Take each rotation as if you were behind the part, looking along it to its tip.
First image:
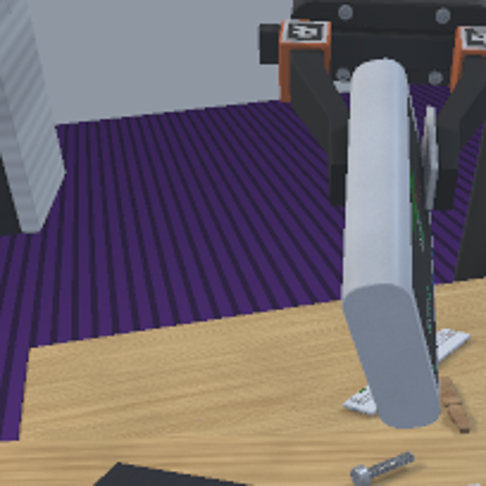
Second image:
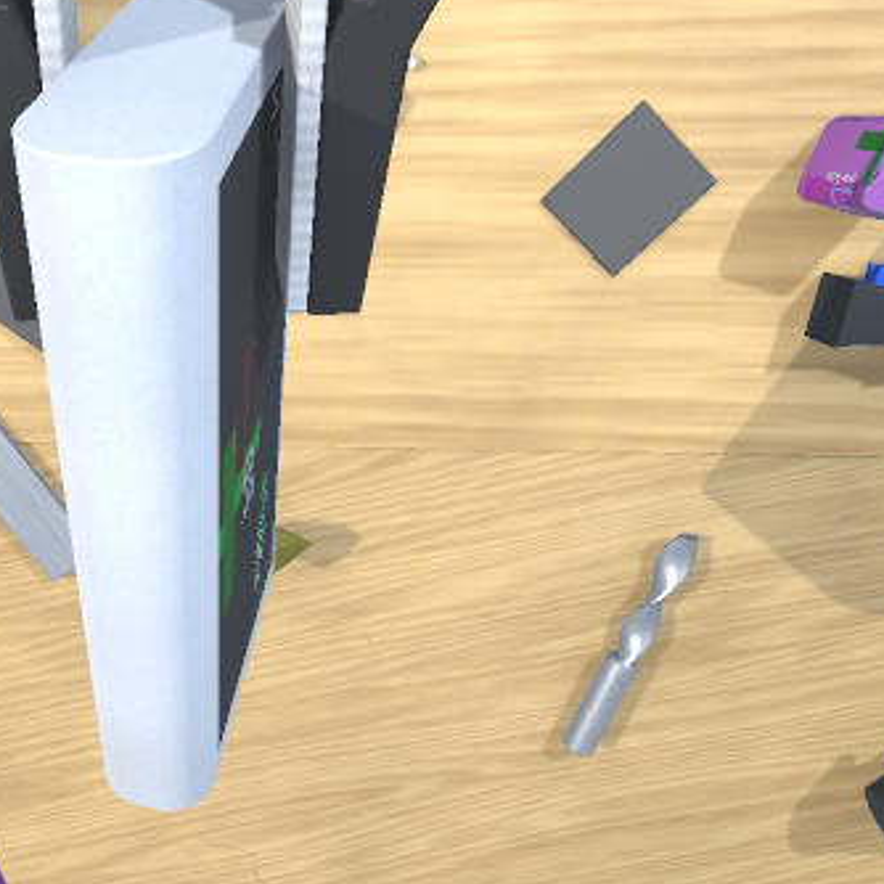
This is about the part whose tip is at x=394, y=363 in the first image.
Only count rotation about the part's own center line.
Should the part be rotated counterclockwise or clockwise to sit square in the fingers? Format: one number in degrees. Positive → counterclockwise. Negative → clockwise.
16
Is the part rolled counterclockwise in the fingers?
no
